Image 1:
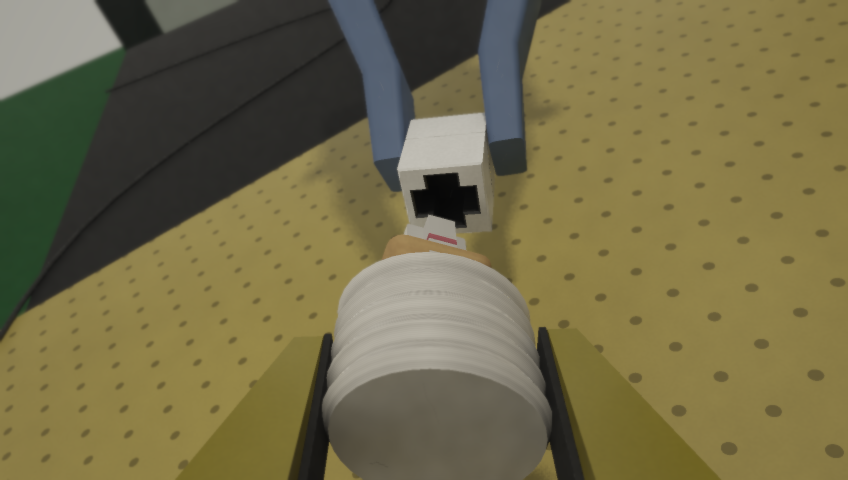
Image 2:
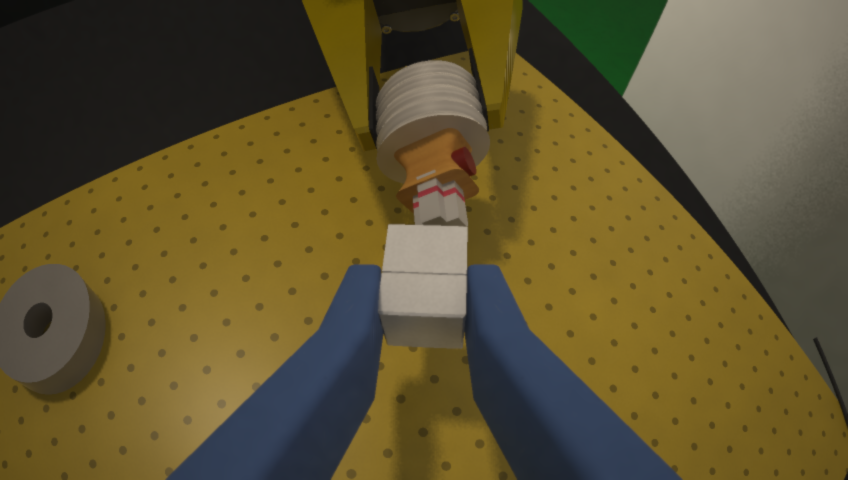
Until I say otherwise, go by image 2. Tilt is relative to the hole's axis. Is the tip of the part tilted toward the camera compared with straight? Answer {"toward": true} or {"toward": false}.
{"toward": false}
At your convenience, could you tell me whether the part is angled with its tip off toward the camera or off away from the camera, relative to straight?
Away
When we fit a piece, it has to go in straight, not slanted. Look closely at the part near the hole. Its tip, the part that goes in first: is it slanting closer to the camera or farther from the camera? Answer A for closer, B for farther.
B
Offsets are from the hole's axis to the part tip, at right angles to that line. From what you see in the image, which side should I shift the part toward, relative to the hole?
The left
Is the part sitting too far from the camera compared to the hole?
Yes
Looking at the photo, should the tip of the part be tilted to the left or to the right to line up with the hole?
To the left.
